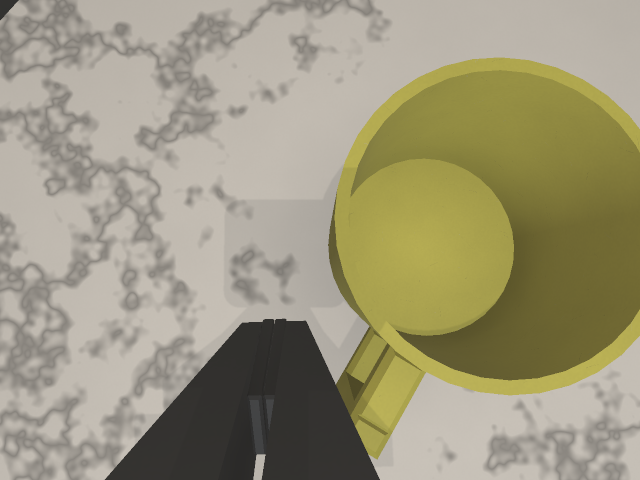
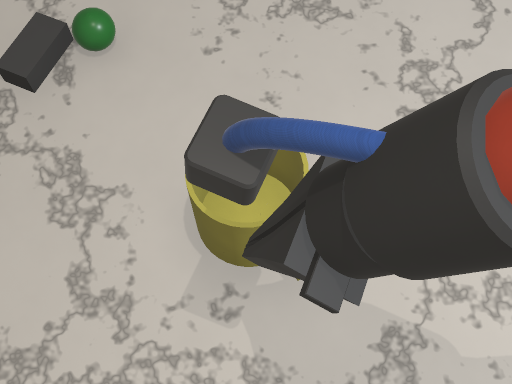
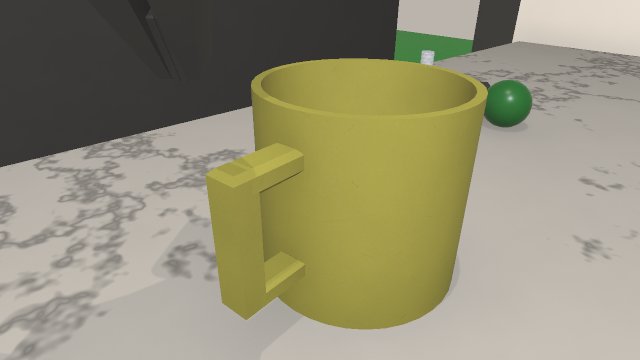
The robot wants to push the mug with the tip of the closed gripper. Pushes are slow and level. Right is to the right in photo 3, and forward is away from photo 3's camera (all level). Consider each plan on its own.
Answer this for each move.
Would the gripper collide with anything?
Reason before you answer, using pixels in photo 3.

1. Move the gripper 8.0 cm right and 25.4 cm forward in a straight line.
Path of the gripper's tip: (187, 68) to (364, 3)
Height above the table: 9.0 cm to 9.0 cm
Nothing is in the way.
Answer: No

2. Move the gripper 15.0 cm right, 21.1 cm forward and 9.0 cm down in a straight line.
Path of the gripper's tip: (187, 68) to (443, 120)
Height above the table: 9.0 cm to 0.1 cm
After 2.2 cm, a finger hits the mug at (251, 86).
Answer: Yes

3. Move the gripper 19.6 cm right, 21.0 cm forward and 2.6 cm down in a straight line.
Path of the gripper's tip: (187, 68) to (513, 45)
Height above the table: 9.0 cm to 6.4 cm
After 8.2 cm, a finger hits the mug at (336, 60).
Answer: Yes

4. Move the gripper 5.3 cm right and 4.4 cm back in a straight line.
Path of the gripper's tip: (187, 68) to (369, 114)
Height above the table: 9.0 cm to 9.0 cm
Nothing is in the way.
Answer: No

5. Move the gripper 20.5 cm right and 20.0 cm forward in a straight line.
Path of the gripper's tip: (187, 68) to (538, 10)
Height above the table: 9.0 cm to 9.0 cm
Nothing is in the way.
Answer: No
